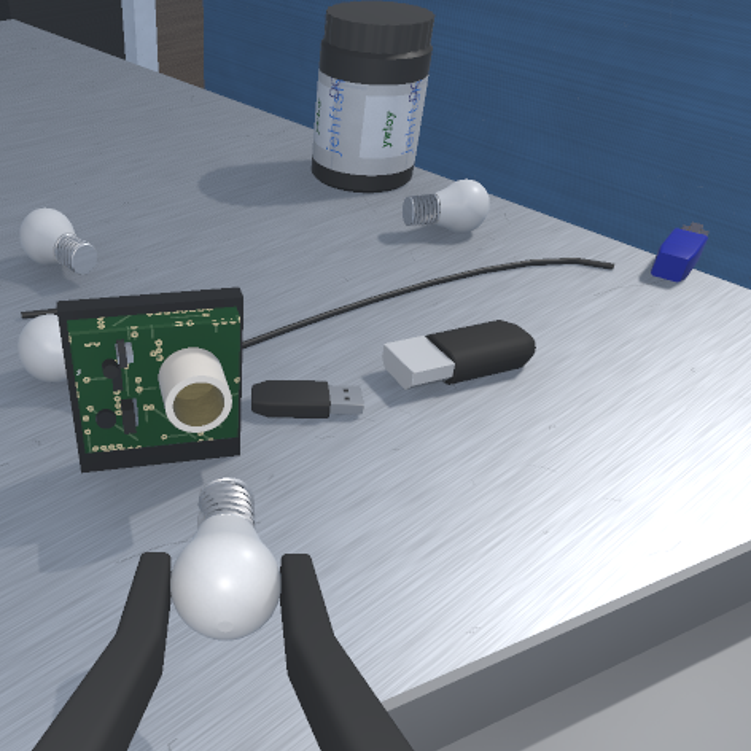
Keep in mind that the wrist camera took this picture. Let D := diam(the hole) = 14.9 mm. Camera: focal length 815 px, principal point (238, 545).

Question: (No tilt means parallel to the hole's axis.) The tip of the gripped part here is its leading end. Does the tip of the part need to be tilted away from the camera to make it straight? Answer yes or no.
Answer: no
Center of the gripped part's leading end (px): (226, 497)
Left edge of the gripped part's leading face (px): (200, 501)
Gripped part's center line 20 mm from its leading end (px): (226, 554)
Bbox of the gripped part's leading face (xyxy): [199, 476, 253, 517]
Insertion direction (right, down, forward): [-0.20, -0.69, 0.70]
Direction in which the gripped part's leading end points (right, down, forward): [0.00, -0.70, 0.72]
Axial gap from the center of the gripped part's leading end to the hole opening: 41.6 mm
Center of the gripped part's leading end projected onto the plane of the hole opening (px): (199, 402)
